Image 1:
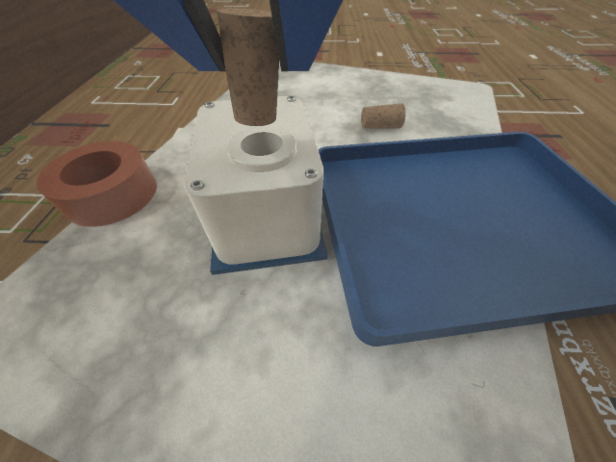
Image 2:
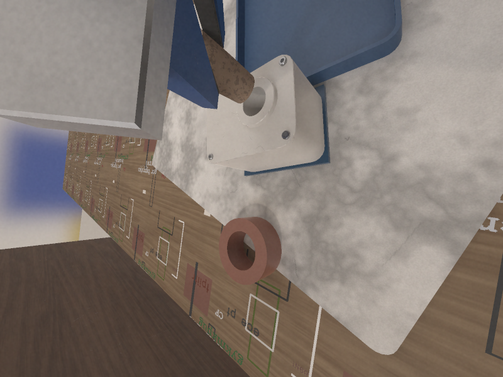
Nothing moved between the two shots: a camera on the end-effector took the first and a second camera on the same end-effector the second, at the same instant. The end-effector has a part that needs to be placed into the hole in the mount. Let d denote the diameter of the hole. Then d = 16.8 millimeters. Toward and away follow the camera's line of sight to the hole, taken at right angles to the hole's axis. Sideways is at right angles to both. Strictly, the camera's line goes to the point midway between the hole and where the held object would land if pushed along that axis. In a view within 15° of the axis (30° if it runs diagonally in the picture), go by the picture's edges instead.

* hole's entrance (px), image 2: (253, 101)
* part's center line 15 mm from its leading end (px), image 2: (219, 72)
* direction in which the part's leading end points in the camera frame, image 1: [-0.07, 0.72, 0.69]
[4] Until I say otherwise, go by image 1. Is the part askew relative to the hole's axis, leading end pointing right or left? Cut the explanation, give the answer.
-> left
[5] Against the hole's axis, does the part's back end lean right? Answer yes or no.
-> yes
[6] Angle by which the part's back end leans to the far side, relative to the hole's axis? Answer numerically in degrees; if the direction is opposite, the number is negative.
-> 6.2
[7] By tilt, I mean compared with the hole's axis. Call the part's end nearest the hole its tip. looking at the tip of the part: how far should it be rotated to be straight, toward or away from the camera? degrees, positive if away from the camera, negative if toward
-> +6.2°
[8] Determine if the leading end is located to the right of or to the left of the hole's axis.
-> left
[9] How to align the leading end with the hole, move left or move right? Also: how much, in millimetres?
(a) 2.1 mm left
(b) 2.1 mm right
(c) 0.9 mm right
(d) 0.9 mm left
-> c
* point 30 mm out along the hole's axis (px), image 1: (248, 58)
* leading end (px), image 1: (255, 117)
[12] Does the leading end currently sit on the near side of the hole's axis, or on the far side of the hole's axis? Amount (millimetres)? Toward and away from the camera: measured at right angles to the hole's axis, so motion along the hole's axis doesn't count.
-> near side, 4.0 mm
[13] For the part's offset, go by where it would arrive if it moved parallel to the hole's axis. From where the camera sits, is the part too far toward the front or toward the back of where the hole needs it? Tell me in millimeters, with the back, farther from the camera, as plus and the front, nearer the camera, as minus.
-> -4.0 mm
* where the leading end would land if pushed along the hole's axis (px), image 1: (260, 149)
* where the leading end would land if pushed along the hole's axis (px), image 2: (259, 100)
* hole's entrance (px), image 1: (261, 143)
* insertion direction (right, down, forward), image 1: [0.00, 0.63, 0.77]
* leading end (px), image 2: (244, 89)
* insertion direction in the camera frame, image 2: [0.63, 0.07, 0.77]
